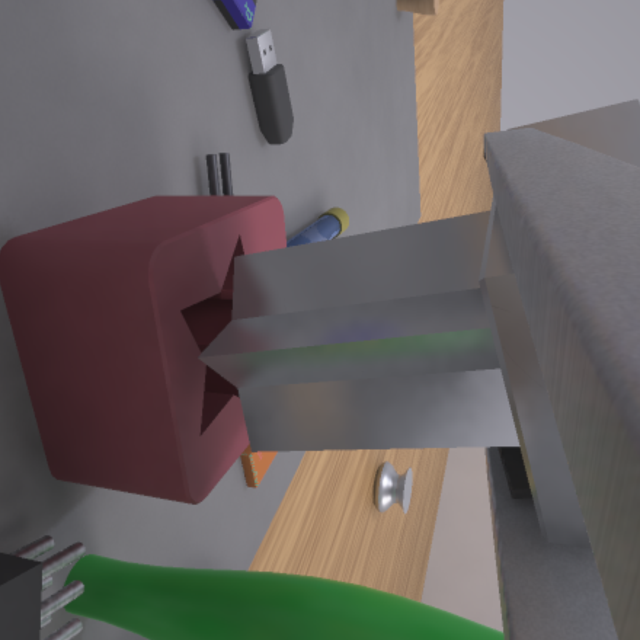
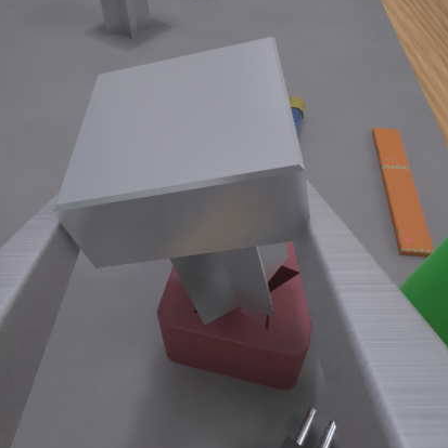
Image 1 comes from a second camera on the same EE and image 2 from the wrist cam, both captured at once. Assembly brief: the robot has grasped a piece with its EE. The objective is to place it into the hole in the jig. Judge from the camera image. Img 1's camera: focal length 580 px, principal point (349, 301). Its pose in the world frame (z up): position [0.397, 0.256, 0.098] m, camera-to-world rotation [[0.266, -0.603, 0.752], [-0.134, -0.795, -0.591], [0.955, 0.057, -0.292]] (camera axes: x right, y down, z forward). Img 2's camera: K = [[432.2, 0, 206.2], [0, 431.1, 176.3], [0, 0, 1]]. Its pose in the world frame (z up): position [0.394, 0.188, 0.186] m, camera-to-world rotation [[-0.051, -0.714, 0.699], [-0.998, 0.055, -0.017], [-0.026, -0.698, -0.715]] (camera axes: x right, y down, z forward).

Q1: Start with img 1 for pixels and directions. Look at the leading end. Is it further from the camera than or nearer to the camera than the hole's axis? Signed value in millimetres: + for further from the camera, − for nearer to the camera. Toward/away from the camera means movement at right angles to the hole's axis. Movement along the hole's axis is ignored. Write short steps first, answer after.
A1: Img 1: leading end at (260, 351), hole at (235, 338)
Img 2: leading end at (236, 278), hole at (240, 276)
Let g be the gap along the axis, d the offset away from img 1's camera, and s the offset downward in img 1
s ≈ 2.5 mm
In img 1 it looks 5.3 mm out along the axis: 0.88 g + 0.47 d = 5.3
In img 2 it looks -1.3 mm across the axis (right is positive): 0.57 d + 0.82 s = -1.3
Solving: g = 9.2 mm, d = -5.9 mm
So: -5.9
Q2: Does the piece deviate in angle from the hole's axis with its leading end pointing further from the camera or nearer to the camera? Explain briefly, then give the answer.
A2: If it were straight, the piece would be seen about 65° from end-on
It's seen about 58° from end-on
Its back end leans 65 - 58 = 7° nearer to the camera, so its leading end points further from the camera
So: Further
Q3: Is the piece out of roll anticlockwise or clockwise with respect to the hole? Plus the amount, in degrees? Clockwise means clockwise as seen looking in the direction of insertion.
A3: 15 degrees anticlockwise
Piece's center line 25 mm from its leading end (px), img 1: (367, 340)
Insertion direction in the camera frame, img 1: [-0.95, -0.06, 0.29]
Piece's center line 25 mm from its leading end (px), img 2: (223, 238)
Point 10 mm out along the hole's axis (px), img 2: (241, 262)
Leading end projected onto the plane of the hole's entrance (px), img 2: (236, 290)
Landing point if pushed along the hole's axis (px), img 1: (222, 348)
